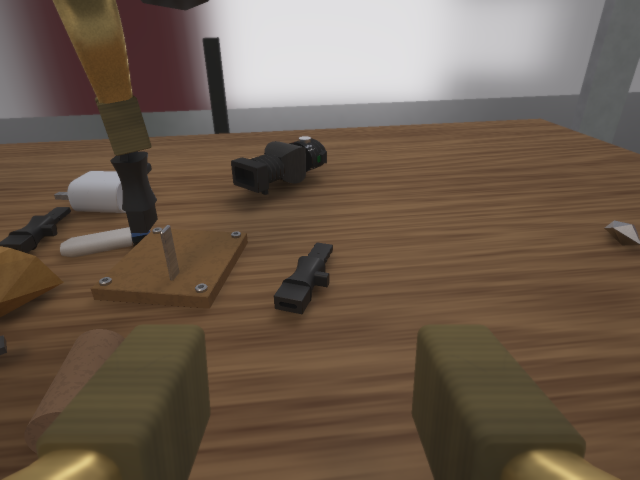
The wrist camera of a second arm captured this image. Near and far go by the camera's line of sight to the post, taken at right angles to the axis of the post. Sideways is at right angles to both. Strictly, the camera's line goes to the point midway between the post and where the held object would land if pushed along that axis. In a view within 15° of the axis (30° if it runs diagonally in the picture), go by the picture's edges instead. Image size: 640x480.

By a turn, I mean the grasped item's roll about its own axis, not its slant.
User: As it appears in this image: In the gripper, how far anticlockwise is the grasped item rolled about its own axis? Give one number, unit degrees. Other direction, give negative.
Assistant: -29

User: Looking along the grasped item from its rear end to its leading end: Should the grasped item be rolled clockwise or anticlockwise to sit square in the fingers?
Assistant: anticlockwise

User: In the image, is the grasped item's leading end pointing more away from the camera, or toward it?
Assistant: away
